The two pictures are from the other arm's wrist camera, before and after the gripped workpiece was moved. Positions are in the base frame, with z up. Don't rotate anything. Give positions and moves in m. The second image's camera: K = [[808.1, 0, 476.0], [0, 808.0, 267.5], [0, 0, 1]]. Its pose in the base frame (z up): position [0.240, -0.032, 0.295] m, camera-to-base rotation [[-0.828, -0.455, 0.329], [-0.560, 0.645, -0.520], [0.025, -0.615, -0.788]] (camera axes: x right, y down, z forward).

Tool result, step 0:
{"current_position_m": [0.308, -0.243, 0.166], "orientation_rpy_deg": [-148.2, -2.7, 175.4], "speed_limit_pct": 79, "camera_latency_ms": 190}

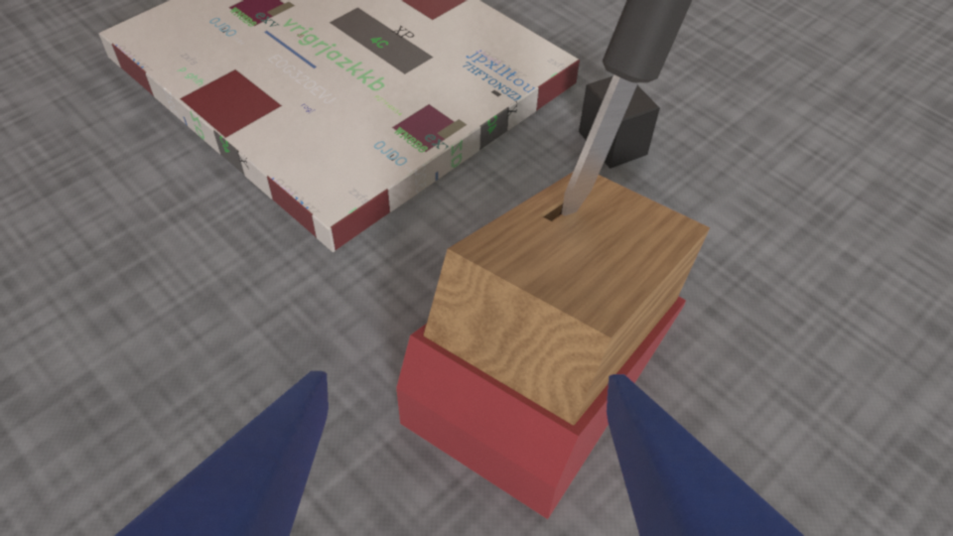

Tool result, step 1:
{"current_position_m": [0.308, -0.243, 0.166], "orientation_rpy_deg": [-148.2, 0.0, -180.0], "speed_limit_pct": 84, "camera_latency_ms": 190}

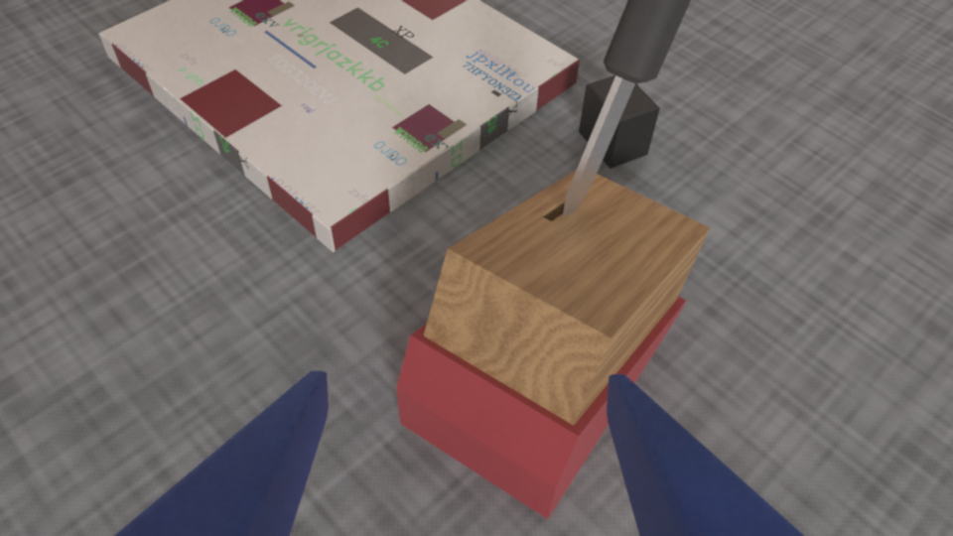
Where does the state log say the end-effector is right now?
[0.308, -0.243, 0.166]
